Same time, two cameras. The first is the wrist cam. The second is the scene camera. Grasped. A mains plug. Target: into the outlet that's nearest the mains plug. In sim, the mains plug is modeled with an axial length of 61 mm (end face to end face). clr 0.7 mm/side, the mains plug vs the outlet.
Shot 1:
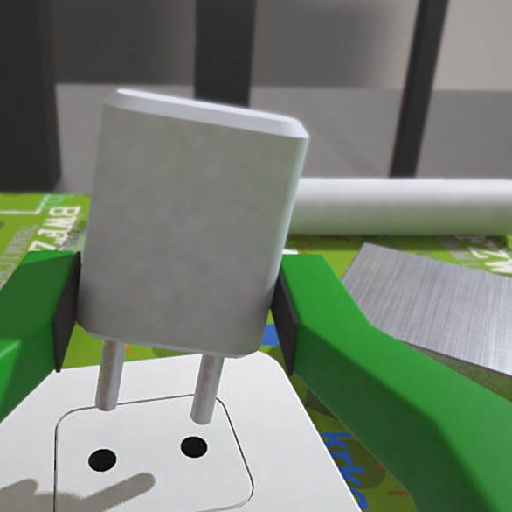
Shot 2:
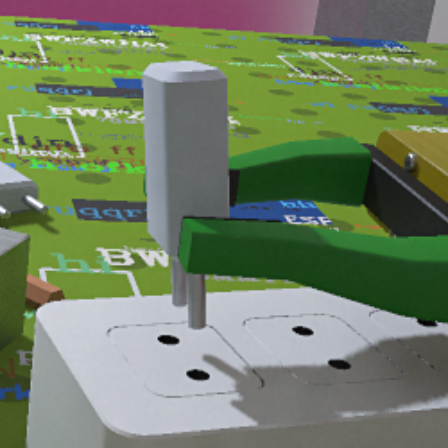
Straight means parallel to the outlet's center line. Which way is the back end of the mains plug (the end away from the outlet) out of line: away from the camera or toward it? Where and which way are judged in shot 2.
Away from the camera
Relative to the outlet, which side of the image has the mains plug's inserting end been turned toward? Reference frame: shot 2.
Right
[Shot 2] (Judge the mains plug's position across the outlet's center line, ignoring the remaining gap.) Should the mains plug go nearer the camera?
Yes
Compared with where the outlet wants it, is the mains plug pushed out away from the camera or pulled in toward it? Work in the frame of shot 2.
Pushed out
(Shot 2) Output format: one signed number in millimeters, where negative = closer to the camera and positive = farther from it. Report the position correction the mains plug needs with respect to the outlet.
-1.0
